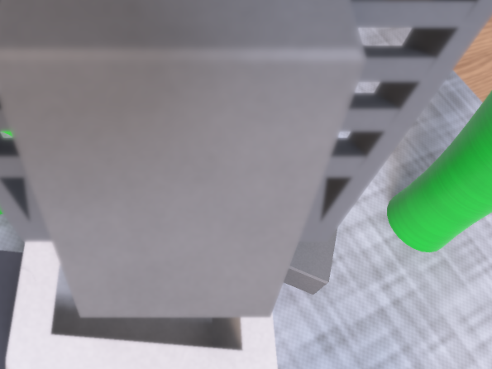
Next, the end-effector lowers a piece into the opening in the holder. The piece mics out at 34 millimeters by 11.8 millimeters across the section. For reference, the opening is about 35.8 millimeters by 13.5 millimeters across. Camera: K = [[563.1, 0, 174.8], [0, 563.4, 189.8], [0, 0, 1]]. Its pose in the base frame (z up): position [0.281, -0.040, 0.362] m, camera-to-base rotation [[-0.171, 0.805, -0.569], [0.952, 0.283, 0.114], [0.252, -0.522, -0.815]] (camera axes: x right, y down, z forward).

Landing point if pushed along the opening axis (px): (169, 297)
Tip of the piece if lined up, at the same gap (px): (156, 298)

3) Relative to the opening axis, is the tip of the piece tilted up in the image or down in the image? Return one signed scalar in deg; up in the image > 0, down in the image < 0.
-1
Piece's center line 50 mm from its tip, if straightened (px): (285, 121)
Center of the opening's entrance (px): (151, 307)

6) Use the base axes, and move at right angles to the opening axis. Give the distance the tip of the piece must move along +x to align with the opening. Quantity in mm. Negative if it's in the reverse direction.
+3
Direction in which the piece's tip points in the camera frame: [0.00, 0.56, 0.83]

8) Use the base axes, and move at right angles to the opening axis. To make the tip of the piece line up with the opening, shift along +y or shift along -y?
-y
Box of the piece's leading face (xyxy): [84, 263, 265, 315]

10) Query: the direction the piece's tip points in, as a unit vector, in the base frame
[-0.02, 0.25, -0.97]

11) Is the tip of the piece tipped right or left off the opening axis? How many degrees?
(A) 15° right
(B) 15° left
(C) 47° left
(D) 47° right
A

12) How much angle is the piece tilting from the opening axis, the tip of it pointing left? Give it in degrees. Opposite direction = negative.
-15

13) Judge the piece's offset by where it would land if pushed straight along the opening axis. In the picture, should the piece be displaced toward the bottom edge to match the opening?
Yes

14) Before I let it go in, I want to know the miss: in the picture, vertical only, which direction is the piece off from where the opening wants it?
Up

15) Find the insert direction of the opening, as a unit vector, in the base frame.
[0.00, 0.00, -1.00]

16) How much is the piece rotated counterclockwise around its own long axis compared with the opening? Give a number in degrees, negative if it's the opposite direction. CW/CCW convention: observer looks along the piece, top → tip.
0
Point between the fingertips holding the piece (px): (175, 231)
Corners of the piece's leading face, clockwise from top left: (89, 263), (260, 263), (265, 315), (84, 315)
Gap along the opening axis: 4 mm
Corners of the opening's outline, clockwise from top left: (59, 264), (238, 283), (242, 350), (50, 334)
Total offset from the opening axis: 4 mm
